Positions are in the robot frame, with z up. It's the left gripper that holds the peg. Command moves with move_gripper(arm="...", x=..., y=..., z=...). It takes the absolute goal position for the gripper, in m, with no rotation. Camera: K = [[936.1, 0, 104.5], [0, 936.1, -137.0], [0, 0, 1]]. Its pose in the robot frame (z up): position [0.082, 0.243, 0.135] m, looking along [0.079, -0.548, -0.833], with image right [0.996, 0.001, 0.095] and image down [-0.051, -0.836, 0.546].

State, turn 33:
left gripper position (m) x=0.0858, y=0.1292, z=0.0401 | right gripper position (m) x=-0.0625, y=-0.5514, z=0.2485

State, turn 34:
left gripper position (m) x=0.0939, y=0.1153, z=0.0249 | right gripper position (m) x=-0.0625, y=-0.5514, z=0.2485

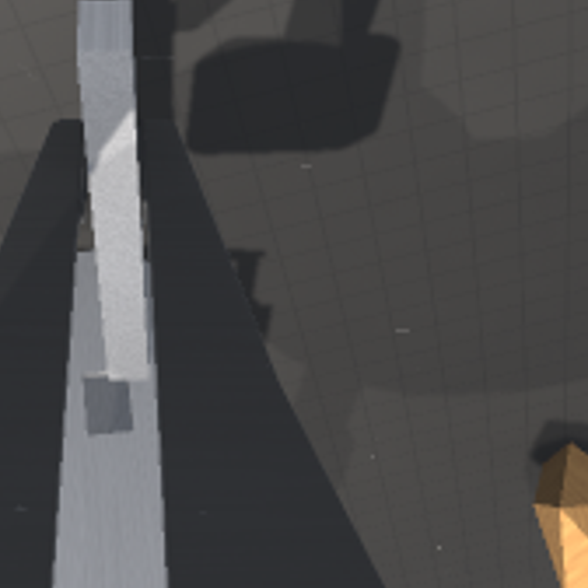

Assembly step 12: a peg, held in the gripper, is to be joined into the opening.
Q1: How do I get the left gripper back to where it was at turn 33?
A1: move_gripper(arm="left", x=0.0858, y=0.1292, z=0.0401)

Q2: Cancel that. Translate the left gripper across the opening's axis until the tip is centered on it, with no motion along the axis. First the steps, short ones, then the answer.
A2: Now at x=0.0939, y=0.1153, z=0.0249
Move by x=-0.0045, y=0.0000, z=0.0032
x: 0.0939 - 0.0045 = 0.0894
y: 0.1153 + 0.0000 = 0.1153
z: 0.0249 + 0.0032 = 0.0281
Answer: move_gripper(arm="left", x=0.0894, y=0.1153, z=0.0281)
